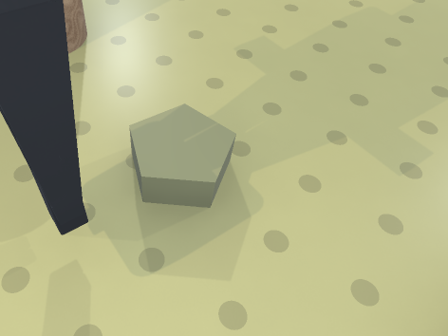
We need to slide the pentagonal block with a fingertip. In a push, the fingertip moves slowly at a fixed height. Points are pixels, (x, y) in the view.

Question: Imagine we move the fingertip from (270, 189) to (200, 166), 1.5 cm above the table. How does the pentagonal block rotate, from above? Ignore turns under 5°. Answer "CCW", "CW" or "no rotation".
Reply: CW
